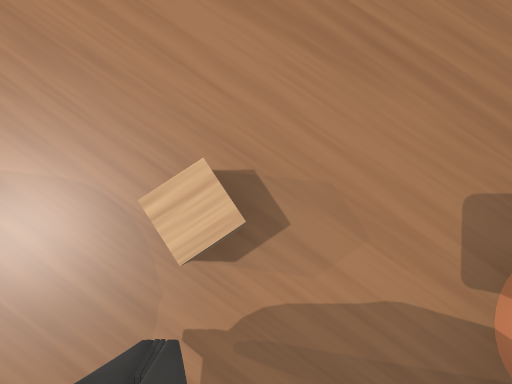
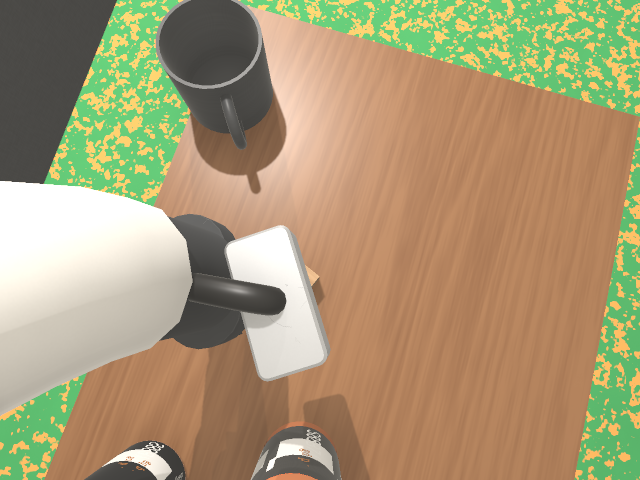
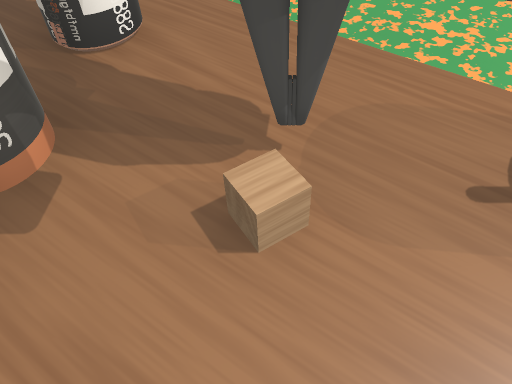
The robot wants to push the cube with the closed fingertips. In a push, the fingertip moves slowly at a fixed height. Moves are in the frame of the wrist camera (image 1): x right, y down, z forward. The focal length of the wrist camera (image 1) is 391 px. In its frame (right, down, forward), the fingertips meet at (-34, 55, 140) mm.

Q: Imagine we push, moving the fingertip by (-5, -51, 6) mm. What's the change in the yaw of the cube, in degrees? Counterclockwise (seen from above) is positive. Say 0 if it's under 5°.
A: -19

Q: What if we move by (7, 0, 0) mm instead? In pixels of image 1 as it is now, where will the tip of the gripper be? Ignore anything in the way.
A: (180, 345)
